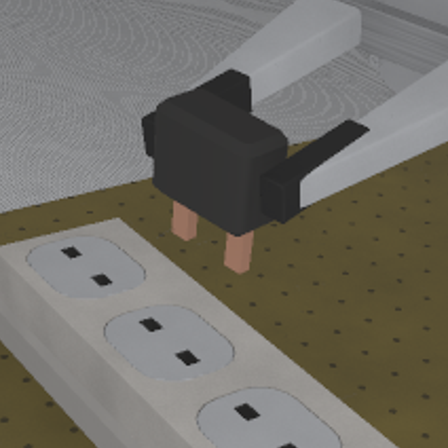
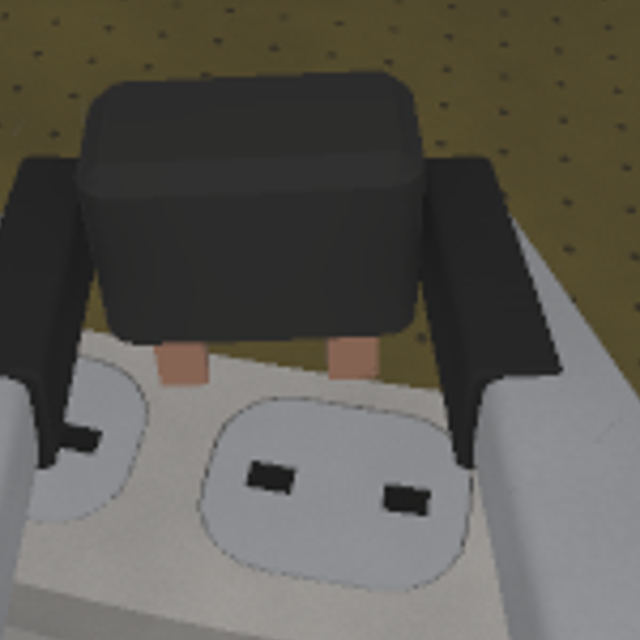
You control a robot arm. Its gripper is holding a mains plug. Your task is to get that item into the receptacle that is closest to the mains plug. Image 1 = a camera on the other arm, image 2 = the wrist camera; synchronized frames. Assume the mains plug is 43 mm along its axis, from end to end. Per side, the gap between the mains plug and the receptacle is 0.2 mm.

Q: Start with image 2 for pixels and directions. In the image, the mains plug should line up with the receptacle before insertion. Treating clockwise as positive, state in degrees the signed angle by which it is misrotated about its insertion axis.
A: -12°
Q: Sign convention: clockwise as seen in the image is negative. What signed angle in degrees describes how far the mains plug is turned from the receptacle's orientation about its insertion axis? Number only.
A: 12
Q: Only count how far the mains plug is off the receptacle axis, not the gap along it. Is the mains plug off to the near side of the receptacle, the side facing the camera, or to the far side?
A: near
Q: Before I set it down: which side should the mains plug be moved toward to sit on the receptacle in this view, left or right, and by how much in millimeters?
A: Right, 11.6 millimeters
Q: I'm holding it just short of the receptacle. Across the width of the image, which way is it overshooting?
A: To the left.
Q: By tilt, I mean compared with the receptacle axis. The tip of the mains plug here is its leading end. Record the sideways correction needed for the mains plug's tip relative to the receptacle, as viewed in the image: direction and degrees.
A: Left, 4°
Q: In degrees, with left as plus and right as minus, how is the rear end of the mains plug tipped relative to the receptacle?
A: +4°
